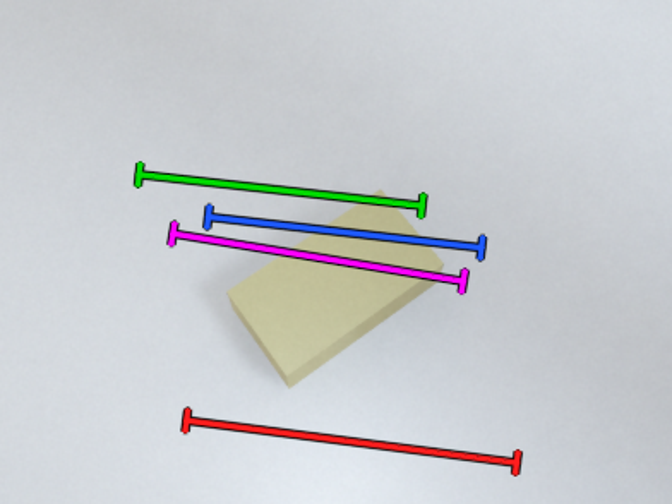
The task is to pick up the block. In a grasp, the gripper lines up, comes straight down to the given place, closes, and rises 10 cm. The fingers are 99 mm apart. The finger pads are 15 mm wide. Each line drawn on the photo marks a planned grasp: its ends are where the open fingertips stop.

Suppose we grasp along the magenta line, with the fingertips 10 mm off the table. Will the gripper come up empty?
No
